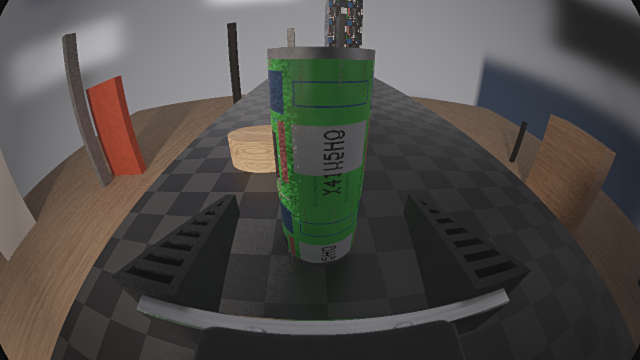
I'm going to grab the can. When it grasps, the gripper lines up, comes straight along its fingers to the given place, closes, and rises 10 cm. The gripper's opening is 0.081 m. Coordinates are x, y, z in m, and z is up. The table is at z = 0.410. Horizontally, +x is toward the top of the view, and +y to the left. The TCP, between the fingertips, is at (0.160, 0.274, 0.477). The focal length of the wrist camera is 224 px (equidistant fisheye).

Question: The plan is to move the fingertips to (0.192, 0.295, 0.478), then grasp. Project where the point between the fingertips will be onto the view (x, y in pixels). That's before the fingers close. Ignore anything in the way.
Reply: (285, 167)

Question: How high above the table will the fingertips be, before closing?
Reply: 0.068 m

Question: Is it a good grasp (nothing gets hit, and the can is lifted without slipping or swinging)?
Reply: No
